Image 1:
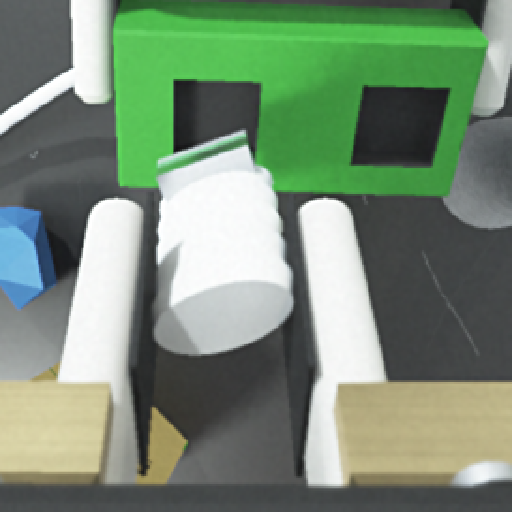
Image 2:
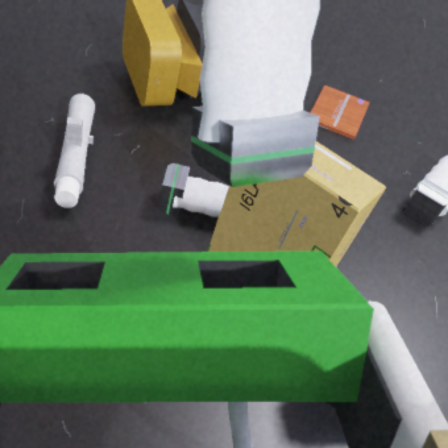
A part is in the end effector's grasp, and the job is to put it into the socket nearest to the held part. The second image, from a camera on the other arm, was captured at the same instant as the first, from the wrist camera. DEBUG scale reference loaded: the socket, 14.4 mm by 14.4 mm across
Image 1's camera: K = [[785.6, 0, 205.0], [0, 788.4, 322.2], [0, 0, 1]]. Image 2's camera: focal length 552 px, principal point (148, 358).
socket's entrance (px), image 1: (215, 122)
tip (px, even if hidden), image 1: (215, 182)
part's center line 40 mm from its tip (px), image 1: (222, 314)
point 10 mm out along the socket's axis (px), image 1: (216, 150)
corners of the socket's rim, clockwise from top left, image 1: (172, 78), (262, 81), (255, 162), (172, 159)
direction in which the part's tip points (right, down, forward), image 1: [-0.01, -0.51, 0.86]
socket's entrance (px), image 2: (243, 273)
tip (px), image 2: (248, 170)
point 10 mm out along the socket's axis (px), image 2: (247, 212)
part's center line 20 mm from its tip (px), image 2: (260, 21)
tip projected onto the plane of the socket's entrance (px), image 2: (242, 268)
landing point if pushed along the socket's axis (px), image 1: (214, 135)

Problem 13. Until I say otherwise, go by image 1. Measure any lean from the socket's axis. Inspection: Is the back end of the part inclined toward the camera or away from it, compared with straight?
The back end is inclined 8° toward the camera.

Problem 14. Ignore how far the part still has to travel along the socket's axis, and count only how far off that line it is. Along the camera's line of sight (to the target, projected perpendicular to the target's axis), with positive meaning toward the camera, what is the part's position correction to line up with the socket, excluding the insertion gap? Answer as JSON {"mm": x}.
{"mm": 2.4}

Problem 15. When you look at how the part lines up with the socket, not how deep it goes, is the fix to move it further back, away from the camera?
No

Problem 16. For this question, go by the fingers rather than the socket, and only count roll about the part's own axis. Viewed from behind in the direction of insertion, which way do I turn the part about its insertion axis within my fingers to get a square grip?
Clockwise

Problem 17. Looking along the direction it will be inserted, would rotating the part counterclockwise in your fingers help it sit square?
No

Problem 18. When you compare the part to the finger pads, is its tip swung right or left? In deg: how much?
left, 1°

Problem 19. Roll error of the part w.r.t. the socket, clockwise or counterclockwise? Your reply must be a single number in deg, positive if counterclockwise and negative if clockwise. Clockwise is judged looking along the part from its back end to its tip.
21

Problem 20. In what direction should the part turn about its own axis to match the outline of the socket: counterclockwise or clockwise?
clockwise

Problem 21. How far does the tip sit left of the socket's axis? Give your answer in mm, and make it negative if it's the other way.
0.2

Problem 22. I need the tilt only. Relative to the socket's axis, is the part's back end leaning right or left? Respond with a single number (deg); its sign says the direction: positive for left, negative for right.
-1

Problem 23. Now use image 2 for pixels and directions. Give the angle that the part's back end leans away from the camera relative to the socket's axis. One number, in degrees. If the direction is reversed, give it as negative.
-8

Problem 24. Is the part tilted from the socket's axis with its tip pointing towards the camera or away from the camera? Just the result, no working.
away

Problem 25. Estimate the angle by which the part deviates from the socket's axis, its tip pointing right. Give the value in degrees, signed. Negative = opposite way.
-1
